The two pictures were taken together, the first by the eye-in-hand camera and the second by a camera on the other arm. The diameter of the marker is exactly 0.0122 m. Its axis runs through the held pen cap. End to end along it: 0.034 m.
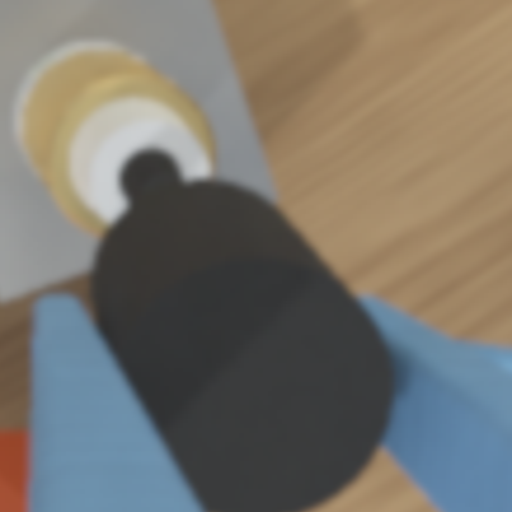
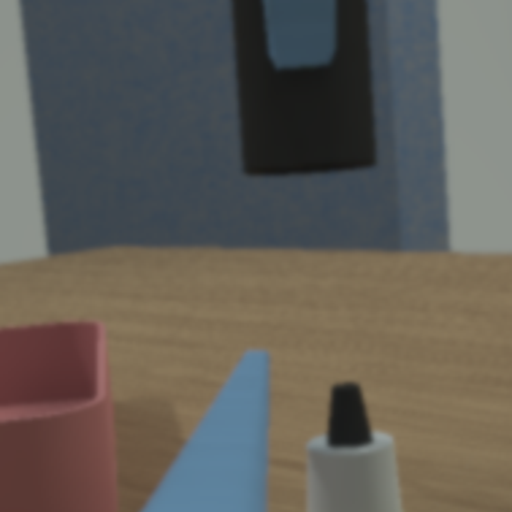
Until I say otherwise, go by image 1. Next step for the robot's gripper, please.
Swing the held pen cap's tail end 4.9° right, pivoting on its leading end. Shift the held pen cap 1.7 mm right and 2.2 mm toward the top of the picture. Then slide it straight on.

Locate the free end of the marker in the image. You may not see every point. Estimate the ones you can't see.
(163, 192)

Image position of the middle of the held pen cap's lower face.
(198, 283)

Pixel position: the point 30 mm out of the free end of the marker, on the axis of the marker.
(230, 263)

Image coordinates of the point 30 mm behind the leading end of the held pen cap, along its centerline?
(246, 378)

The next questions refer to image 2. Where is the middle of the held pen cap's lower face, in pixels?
(310, 170)

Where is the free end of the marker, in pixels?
(345, 385)

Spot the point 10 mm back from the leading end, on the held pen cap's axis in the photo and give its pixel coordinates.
(304, 88)

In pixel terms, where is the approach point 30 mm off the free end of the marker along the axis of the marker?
(329, 144)

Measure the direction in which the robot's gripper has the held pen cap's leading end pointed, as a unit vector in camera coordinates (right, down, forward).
[0.07, 1.00, 0.07]

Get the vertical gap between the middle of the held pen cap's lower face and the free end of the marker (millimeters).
27.0 mm

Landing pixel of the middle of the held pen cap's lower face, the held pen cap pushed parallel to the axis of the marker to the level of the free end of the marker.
(325, 384)

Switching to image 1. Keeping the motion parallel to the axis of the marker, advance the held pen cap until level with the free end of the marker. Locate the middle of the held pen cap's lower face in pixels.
(142, 217)
